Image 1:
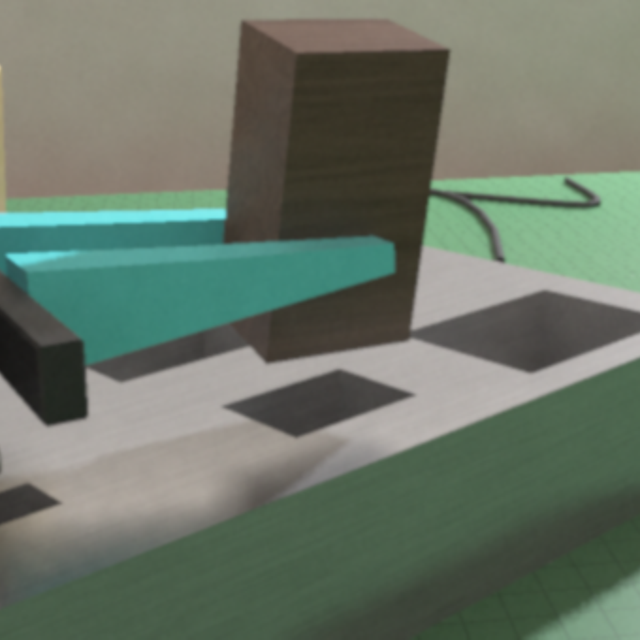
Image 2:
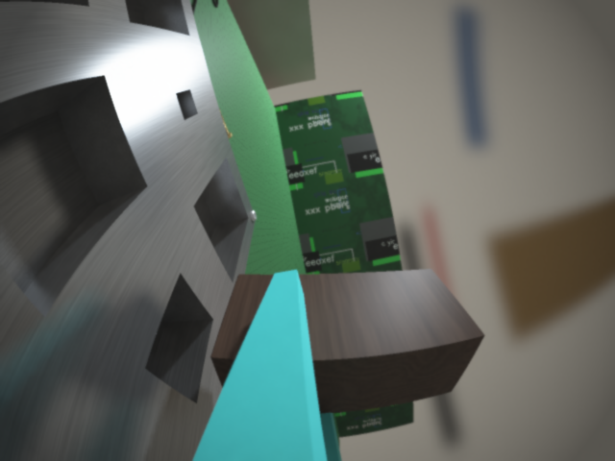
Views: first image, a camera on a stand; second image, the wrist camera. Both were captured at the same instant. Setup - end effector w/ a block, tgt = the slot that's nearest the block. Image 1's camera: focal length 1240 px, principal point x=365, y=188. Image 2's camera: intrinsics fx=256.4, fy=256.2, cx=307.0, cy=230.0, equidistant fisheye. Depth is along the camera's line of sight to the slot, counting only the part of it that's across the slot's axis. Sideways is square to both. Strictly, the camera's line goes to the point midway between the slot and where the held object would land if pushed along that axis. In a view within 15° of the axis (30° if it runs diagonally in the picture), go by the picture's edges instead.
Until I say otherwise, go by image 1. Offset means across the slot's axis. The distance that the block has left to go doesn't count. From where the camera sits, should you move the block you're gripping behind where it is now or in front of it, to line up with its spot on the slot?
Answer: Behind
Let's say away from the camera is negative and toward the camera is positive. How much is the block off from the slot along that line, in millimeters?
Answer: +0.9 mm
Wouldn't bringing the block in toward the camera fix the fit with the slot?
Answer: No
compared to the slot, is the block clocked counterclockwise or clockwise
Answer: clockwise
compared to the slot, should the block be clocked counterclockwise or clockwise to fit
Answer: counterclockwise
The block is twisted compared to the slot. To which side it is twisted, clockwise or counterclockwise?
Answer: Clockwise
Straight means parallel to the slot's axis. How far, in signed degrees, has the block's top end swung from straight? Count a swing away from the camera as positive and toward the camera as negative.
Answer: -10°
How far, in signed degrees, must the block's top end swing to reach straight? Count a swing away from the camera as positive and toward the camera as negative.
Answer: +10°
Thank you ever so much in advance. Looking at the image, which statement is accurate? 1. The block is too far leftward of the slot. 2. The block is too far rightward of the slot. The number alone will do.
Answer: 1
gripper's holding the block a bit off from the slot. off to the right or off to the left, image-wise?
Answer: to the left
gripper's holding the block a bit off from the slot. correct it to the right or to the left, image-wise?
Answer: to the right
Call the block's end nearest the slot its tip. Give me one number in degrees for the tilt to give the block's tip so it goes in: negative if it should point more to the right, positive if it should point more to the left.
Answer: -7°
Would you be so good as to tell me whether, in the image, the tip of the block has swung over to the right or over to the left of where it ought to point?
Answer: It has swung 7° over to the left.
